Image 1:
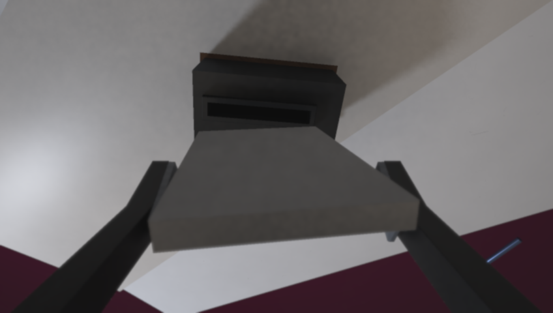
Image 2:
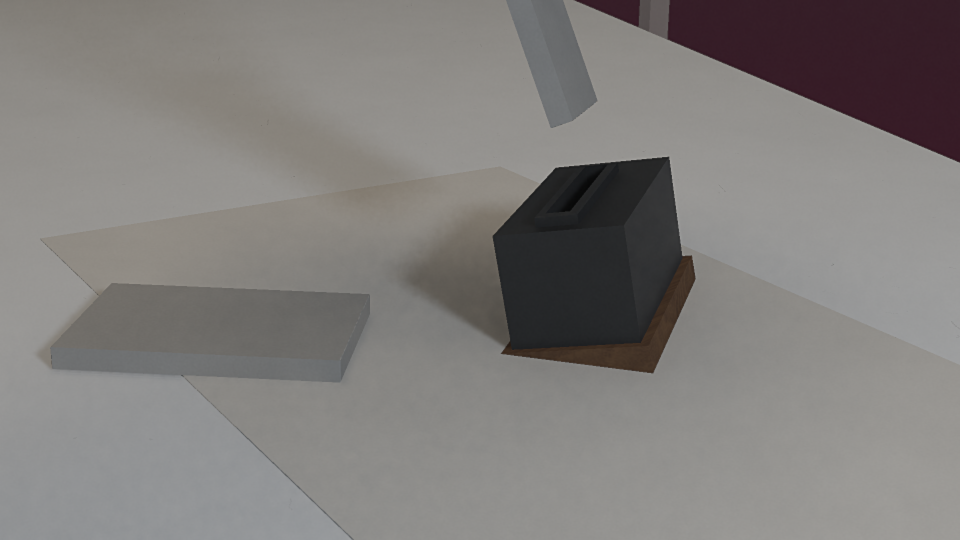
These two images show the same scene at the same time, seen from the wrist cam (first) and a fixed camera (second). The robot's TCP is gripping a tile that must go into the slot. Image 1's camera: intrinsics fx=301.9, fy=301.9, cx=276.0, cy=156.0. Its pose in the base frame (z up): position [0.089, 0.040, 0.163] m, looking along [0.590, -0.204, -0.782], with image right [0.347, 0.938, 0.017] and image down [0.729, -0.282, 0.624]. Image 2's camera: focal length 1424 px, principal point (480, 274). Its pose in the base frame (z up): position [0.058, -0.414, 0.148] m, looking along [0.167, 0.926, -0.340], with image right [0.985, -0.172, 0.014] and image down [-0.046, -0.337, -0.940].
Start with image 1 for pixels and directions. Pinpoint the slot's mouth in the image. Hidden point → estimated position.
(259, 113)
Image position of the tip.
(258, 136)
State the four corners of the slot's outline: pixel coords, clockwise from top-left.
(207, 102), (311, 111), (309, 124), (207, 116)
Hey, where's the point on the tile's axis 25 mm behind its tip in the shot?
(263, 149)
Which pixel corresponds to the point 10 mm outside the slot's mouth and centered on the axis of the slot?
(259, 120)
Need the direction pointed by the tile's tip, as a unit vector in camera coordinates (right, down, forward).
[-0.13, -0.28, 0.95]
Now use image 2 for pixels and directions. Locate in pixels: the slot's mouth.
(578, 187)
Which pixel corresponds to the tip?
(575, 114)
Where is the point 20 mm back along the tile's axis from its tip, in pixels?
(554, 52)
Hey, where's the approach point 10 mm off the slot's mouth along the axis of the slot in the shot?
(573, 156)
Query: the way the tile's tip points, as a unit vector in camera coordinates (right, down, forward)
[0.34, 0.93, 0.14]
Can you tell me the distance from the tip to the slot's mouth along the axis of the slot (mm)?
23.4
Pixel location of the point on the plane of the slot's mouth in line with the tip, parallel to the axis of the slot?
(586, 186)
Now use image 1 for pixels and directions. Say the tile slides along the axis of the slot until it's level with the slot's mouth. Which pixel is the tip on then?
(259, 118)
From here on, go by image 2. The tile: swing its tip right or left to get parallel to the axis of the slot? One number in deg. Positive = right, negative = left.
-11
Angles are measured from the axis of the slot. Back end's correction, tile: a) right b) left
a
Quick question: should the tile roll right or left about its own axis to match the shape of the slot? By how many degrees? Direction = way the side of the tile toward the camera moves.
6° left
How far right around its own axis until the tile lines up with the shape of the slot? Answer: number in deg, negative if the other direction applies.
-6
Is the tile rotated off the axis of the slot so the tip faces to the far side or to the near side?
Near side
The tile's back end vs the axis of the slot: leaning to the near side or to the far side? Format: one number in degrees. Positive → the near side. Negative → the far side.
-7
